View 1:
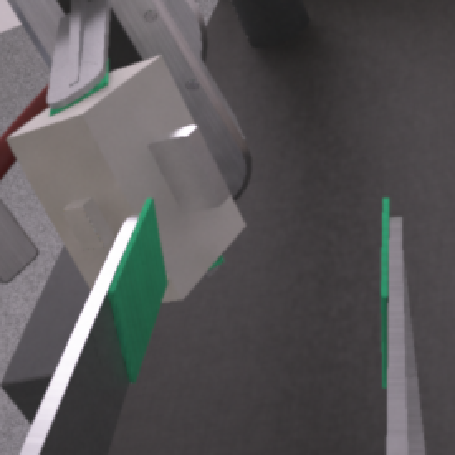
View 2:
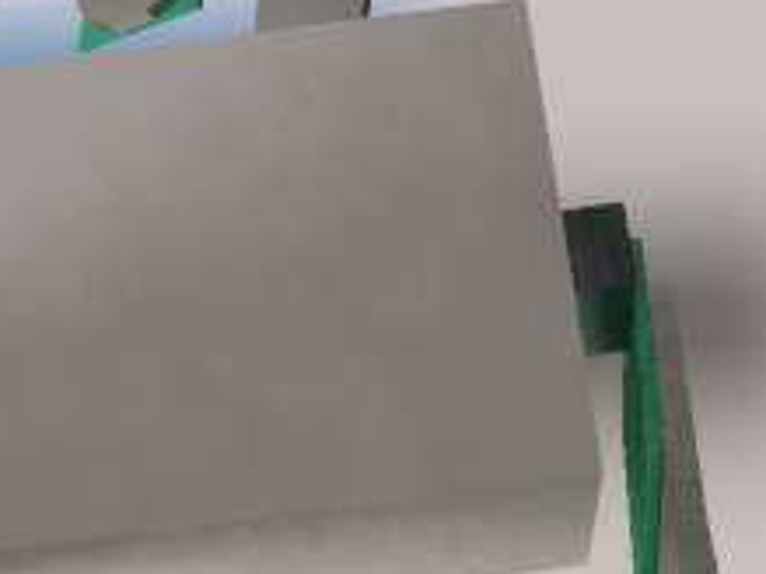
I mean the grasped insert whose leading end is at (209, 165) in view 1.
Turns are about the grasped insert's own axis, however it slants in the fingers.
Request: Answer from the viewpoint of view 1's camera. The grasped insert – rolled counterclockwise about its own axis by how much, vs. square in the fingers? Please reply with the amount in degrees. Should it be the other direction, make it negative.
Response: -8

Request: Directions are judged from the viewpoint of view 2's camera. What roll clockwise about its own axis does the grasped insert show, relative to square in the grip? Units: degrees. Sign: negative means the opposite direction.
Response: -8

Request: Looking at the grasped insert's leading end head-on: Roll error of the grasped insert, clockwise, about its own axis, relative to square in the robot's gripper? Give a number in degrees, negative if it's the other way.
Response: +8

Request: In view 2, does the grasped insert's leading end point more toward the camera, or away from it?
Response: away

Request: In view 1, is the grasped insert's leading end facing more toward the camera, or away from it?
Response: toward
